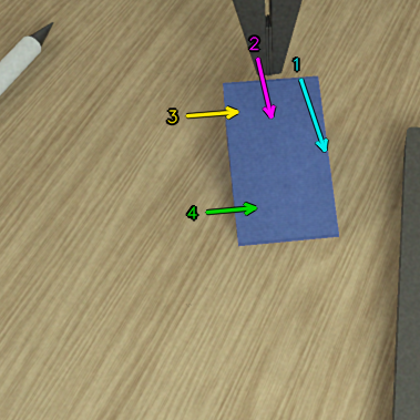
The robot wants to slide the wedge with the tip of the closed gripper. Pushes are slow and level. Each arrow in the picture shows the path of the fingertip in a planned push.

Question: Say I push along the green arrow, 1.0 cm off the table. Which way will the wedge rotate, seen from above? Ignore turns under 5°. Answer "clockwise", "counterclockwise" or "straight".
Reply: counterclockwise
